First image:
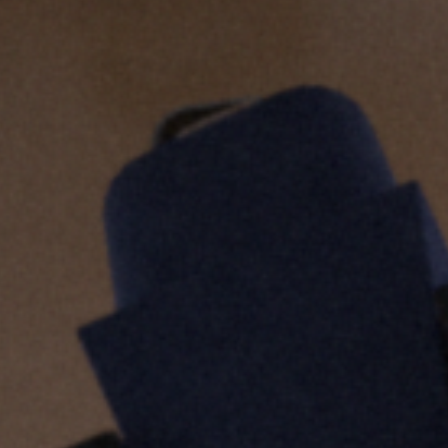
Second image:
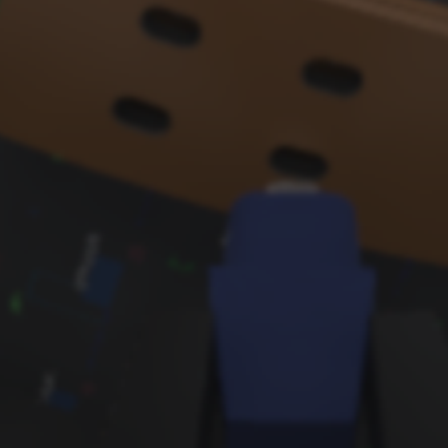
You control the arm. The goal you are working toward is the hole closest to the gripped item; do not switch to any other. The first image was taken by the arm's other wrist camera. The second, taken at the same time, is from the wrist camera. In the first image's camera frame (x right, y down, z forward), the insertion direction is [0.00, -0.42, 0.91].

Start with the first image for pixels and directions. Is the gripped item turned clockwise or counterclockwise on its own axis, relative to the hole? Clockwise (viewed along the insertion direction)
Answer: counterclockwise
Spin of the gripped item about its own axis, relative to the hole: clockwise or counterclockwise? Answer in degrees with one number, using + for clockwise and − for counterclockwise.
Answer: -18
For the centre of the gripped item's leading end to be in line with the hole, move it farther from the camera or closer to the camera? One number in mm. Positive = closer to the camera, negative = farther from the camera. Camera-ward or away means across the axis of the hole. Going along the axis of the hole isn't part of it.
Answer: -3
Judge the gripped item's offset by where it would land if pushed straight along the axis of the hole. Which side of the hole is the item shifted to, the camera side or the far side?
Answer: The camera side, 3 mm.
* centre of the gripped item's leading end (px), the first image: (228, 139)
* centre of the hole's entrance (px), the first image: (221, 139)
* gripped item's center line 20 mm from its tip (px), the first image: (256, 240)
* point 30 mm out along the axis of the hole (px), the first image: (262, 291)
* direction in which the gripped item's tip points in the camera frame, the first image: [0.00, -0.42, 0.91]
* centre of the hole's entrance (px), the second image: (298, 164)
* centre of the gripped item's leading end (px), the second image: (292, 193)
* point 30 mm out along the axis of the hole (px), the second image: (298, 245)
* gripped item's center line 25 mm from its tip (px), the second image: (292, 264)
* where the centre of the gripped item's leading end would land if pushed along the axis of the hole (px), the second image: (293, 175)
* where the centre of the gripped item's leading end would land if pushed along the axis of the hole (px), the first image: (219, 108)
